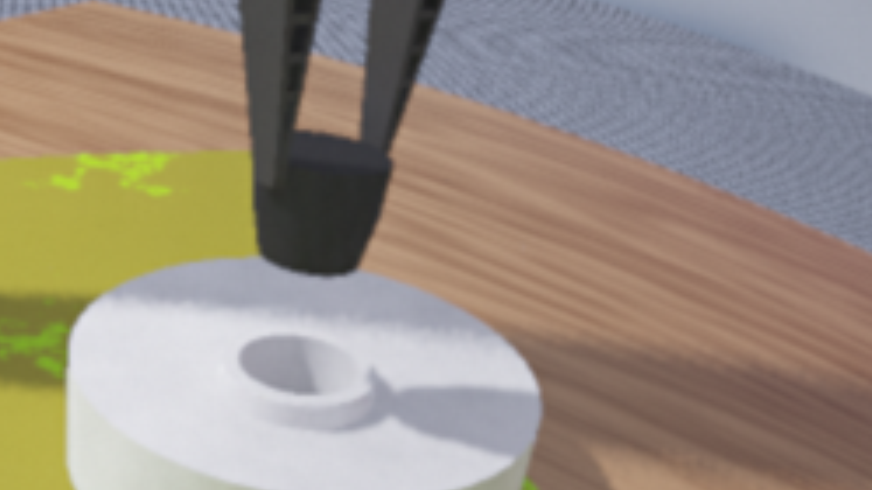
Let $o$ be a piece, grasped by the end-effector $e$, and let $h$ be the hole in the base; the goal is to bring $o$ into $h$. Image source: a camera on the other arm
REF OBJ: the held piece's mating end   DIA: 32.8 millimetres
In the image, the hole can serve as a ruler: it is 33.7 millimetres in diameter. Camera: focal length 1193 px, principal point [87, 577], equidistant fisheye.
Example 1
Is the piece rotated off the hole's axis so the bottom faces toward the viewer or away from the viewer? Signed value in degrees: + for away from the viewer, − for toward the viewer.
-2
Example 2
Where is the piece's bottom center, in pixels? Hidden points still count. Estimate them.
[308, 255]
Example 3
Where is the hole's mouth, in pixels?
[298, 363]
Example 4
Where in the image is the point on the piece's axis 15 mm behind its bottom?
[317, 201]
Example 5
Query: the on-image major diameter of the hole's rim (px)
123
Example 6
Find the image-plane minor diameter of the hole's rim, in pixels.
59
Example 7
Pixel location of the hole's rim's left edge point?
[237, 354]
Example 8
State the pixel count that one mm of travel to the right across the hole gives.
3.7
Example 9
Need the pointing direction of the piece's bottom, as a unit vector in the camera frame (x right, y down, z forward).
[-0.06, 0.78, 0.62]
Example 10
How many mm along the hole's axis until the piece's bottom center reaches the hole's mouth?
34.1 mm
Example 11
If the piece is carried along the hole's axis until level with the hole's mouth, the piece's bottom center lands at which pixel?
[293, 370]
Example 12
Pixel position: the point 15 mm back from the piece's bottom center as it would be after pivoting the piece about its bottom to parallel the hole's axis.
[315, 201]
